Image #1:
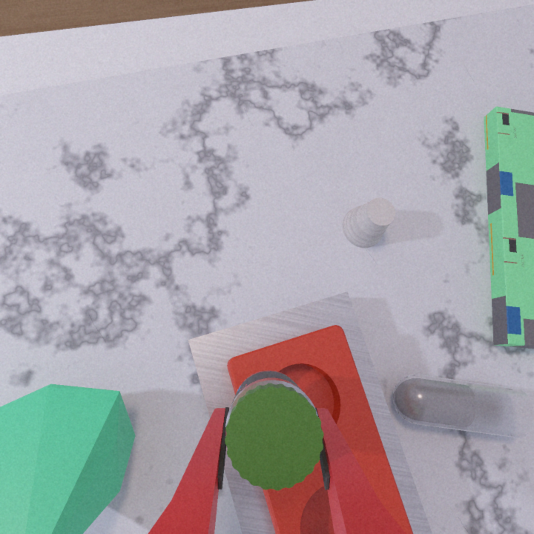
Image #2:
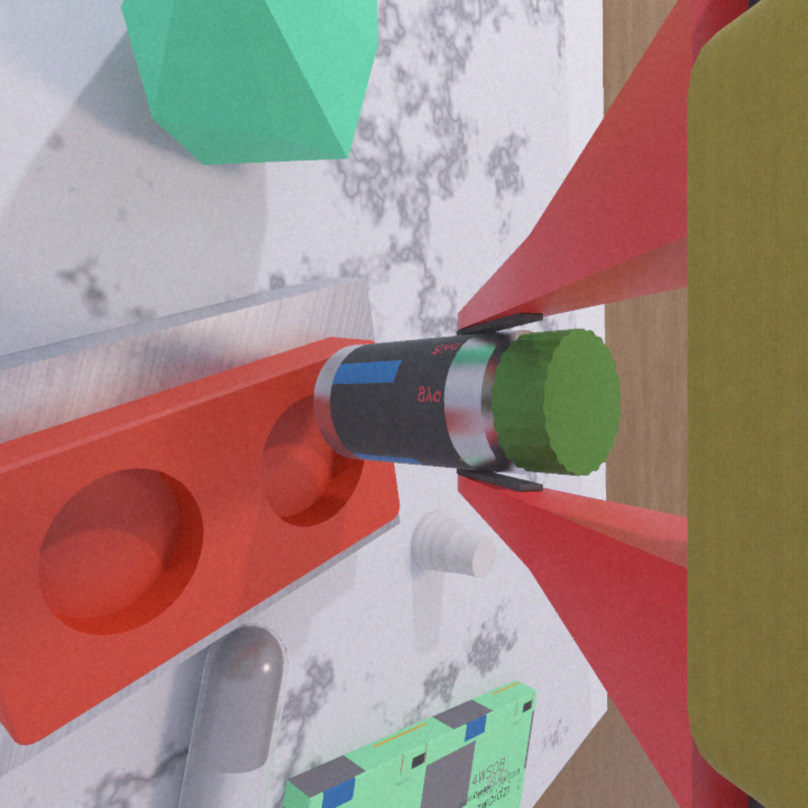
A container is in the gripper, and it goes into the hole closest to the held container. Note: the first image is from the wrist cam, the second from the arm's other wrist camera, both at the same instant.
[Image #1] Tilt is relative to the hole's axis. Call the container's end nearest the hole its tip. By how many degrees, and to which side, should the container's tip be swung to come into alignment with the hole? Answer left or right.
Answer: 7 degrees, left
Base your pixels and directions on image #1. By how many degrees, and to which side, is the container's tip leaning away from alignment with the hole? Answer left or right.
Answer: 7 degrees, right
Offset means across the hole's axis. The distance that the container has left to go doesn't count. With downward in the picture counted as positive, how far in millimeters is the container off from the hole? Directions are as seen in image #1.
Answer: -1 mm
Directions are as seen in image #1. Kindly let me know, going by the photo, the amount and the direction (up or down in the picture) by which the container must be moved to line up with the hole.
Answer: Down, 1 mm
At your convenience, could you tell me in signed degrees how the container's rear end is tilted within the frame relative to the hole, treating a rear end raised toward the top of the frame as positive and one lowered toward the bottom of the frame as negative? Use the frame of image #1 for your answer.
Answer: -3°
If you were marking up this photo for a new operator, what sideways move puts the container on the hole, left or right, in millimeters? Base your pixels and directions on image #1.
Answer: Right, 19 mm
